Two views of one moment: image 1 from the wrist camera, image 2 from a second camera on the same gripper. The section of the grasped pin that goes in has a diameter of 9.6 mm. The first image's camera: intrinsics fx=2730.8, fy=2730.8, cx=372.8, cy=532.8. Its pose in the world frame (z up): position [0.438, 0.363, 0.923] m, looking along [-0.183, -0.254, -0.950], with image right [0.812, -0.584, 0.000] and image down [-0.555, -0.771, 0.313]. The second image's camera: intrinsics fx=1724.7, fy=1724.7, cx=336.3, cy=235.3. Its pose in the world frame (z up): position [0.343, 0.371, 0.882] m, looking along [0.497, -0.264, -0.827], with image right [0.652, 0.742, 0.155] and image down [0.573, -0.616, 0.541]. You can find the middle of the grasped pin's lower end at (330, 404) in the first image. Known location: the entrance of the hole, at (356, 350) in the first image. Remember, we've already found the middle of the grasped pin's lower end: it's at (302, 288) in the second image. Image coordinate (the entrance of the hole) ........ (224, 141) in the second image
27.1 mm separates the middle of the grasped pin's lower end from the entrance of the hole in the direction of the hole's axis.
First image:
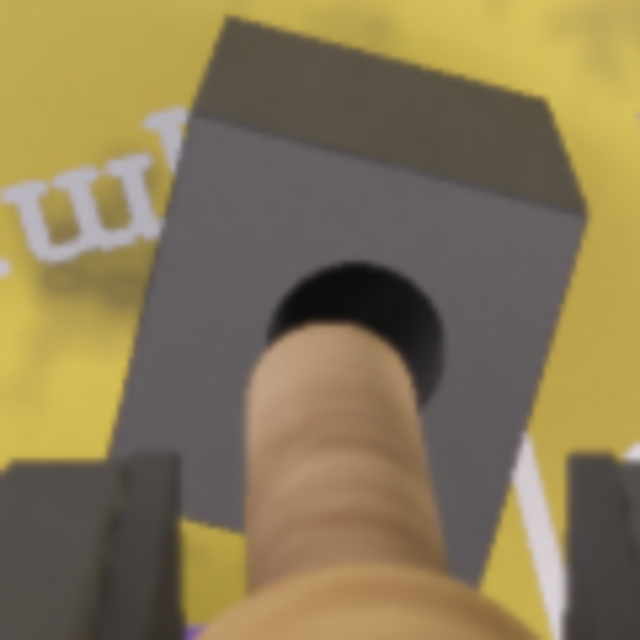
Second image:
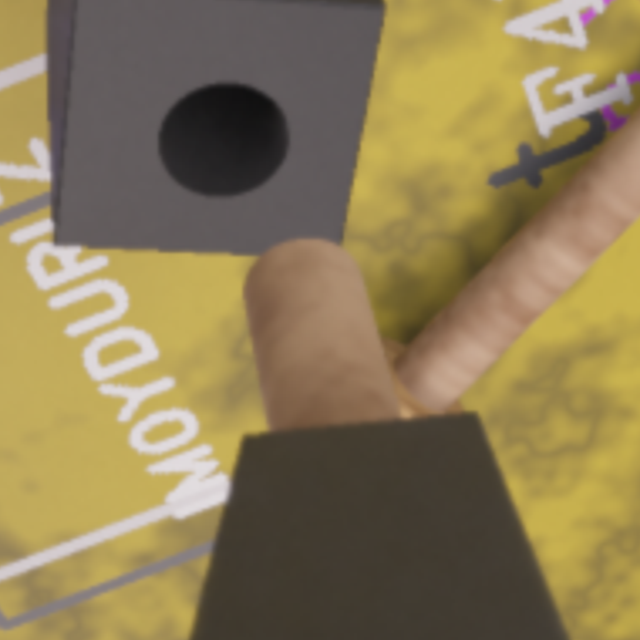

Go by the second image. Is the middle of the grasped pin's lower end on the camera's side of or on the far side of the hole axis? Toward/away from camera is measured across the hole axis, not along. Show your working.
The second image: leading end at (302, 288), hole at (224, 141)
The first image: leading end at (330, 404), hole at (356, 350)
Let g be the gap along the axis, d the offset away from the second image's camera, and s the offset to the right in the second image
s ≈ 3.8 mm
In the second image it looks 12.7 mm out along the axis: 0.5 g + 0.86 d - 0.02 s = 12.7
In the first image it looks -1.4 mm across the axis (right is positive): 1.0 d - 0.09 s = -1.4
Solving: g = 27.4 mm, d = -1.1 mm
=> camera's side
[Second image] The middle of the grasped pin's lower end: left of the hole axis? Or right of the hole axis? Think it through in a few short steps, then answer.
Leading end at (302, 288), hole at (224, 141)
Gap along the axis ≈ 27.1 mm
Pushed straight in, it lands at (261, 122)
Its miss has a component of 40.8 px right
Scale that way ≈ 10.78 px/mm
Offset = 40.8 / 10.78 = 3.8 mm
=> right
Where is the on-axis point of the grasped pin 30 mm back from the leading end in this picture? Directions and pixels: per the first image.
(346, 573)
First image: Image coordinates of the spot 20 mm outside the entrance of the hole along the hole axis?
(354, 432)
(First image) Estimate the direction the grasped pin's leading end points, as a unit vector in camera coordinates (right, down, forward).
[-0.04, -0.31, 0.95]
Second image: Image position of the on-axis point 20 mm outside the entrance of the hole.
(248, 259)
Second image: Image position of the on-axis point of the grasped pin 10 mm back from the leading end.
(321, 367)
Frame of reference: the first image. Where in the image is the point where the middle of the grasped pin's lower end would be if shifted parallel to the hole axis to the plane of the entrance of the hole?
(336, 297)
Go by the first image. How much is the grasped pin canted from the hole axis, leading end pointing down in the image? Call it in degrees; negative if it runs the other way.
0
